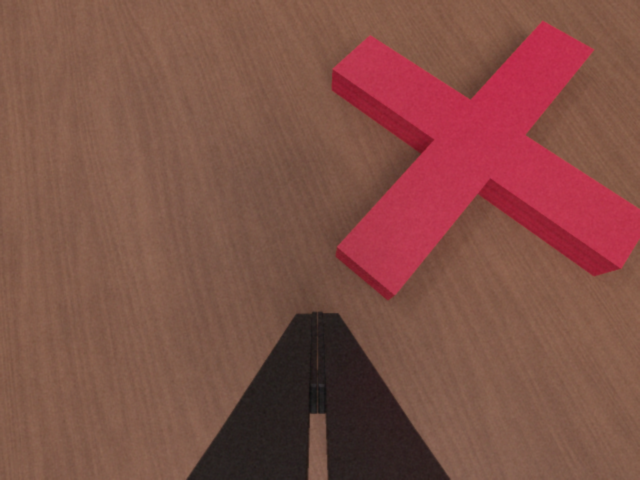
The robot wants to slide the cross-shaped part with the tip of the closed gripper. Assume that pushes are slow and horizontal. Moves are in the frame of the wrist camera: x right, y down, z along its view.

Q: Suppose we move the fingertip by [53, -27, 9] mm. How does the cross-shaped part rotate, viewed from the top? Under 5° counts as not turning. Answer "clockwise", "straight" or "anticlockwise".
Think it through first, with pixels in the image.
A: The push goes from [317, 321] to [454, 246].
In the image, it goes mostly right.
The center of mass is at [473, 146].
The push's line passes below the center of mass.
Pushing right, below the center of mass, turns it counterclockwise.
Answer: anticlockwise

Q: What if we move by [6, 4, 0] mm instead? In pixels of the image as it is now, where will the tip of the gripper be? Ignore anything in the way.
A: [333, 332]
